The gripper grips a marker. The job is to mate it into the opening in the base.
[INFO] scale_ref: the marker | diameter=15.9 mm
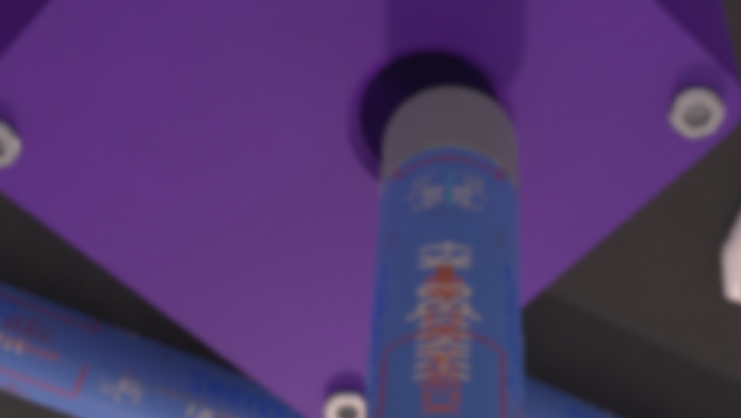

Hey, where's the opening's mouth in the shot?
[430, 123]
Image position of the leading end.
[450, 145]
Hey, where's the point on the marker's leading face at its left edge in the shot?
[392, 145]
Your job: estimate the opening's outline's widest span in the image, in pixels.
144
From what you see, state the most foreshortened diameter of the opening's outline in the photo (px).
129
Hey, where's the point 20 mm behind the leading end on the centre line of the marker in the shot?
[448, 234]
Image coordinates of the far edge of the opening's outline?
[430, 186]
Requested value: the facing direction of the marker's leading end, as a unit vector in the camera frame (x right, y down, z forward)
[0.02, -0.71, 0.71]
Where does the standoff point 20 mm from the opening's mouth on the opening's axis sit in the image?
[429, 214]
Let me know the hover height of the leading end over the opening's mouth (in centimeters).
0.49
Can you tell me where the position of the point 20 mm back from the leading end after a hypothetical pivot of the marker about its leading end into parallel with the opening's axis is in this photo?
[451, 239]
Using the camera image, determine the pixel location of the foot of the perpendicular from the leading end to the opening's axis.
[429, 144]
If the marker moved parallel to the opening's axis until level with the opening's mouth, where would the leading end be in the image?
[450, 124]
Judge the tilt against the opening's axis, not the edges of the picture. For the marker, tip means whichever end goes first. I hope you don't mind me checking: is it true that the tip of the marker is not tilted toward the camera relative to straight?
Yes
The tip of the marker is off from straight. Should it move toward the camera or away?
toward
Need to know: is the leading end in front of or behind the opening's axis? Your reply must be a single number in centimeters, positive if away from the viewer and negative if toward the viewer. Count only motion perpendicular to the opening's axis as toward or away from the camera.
0.02
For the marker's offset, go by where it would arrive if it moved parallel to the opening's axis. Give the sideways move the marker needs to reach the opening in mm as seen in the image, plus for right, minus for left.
-2.5 mm
